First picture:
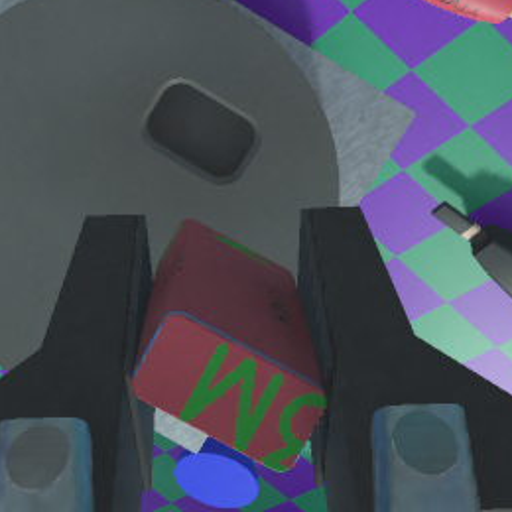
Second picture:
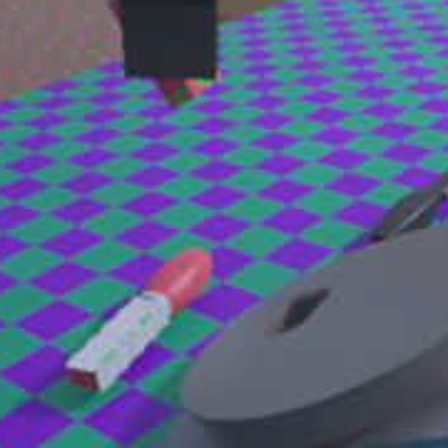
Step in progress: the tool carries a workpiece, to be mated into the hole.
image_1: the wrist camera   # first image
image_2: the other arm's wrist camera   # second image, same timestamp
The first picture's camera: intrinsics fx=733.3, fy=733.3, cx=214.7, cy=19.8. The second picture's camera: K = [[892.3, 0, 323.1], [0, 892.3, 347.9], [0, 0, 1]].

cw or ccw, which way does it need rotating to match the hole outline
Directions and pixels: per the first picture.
cw
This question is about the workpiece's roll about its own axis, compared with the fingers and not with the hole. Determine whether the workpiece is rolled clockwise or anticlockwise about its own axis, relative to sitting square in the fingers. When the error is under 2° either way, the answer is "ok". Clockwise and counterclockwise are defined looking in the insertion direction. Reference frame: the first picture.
Clockwise
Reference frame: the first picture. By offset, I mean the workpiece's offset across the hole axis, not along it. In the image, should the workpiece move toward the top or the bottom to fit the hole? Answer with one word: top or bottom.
top
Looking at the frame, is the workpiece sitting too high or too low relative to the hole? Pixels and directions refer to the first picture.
Too low
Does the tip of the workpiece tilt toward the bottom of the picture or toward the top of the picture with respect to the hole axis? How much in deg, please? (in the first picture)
Down, 3°
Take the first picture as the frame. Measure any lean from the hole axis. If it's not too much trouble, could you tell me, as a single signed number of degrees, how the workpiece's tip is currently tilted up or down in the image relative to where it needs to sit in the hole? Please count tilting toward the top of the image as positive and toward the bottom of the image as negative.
-3°
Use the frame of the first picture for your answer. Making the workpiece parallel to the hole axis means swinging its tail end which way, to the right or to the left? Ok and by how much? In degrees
Right, 2°
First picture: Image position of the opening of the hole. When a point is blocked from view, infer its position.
[201, 132]
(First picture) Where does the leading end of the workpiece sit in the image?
[225, 273]
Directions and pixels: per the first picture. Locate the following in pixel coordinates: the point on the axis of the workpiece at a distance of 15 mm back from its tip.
[227, 330]
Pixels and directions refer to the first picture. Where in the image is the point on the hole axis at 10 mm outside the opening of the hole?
[201, 145]
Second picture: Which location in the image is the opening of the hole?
[293, 312]
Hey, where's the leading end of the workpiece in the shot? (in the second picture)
[197, 93]
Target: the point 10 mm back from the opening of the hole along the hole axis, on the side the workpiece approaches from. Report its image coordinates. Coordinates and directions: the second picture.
[276, 278]
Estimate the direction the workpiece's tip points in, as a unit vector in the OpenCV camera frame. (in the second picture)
[0.47, 0.80, 0.37]
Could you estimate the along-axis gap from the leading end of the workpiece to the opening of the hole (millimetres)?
58.1 mm
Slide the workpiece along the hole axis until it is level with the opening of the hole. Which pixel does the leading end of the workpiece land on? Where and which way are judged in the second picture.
[303, 304]
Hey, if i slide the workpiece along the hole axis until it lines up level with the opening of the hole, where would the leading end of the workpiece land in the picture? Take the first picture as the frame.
[214, 146]
